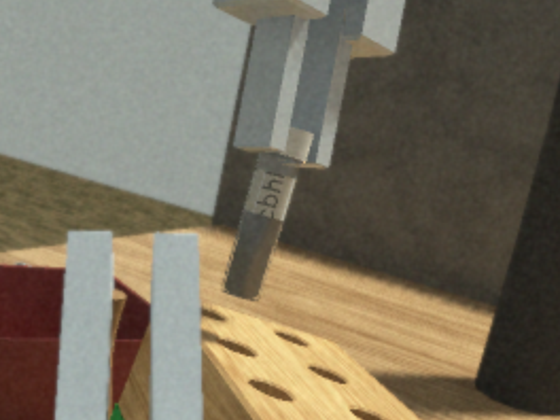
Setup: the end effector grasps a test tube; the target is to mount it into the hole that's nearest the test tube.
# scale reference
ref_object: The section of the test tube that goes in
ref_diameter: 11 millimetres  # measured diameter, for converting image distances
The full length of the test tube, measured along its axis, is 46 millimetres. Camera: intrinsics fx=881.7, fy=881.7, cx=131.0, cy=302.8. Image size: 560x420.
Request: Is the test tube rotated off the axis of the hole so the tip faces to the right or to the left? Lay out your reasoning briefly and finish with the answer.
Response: Tip at (239, 296)
30 mm back along its center line: (271, 188)
If it were straight, that would be at (282, 191)
The difference has a component of 11.3 px to the left
At about 3.81 px/mm, that's 11.3 / 3.81 = 3.0 mm
Its rear end leans asin(3.0 / 30) = 6° that way, so its tip points to the right
Answer: right
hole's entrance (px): (236, 346)
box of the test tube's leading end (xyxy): [221, 290, 257, 301]
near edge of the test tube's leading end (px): (238, 297)
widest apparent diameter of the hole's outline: 43 px
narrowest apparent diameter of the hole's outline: 10 px
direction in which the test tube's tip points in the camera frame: [-0.27, 0.95, 0.14]
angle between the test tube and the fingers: 8°
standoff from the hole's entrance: 12.6 mm
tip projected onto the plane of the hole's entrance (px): (222, 337)
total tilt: 8°
